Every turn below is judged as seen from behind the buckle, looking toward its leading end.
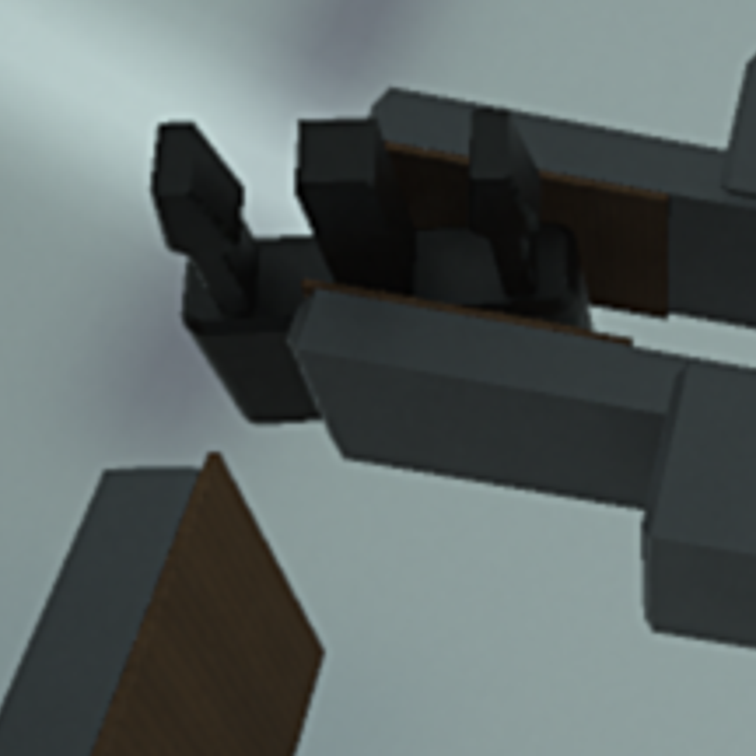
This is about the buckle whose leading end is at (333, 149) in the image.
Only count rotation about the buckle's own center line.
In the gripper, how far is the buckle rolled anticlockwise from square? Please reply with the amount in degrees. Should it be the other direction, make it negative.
-14
